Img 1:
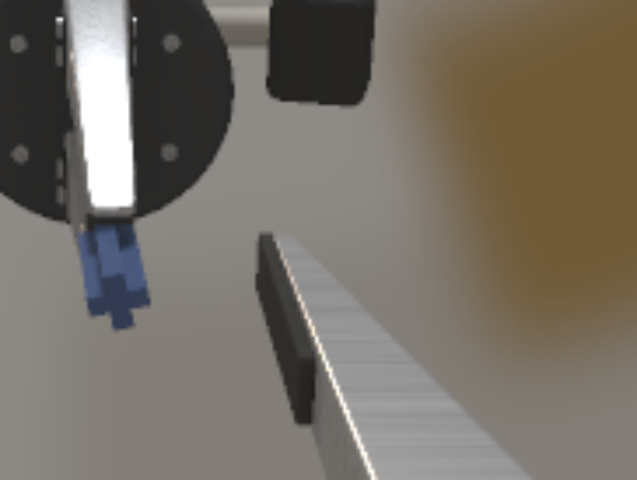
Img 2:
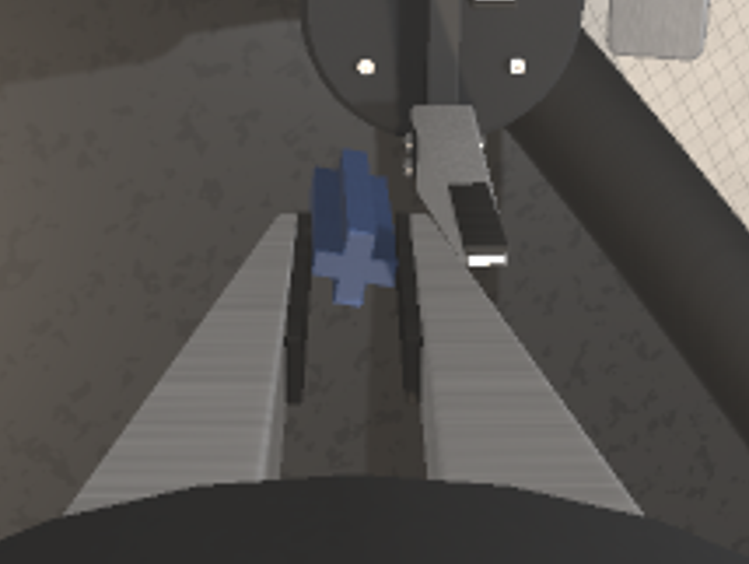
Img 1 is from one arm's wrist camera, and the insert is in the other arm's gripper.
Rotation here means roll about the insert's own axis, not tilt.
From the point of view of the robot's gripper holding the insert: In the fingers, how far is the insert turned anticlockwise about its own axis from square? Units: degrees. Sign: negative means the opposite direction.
-11
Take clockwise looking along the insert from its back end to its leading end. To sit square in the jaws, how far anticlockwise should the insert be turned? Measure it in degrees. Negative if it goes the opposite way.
11
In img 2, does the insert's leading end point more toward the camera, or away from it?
away
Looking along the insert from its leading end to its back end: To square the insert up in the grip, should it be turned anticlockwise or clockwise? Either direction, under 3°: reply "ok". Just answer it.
clockwise
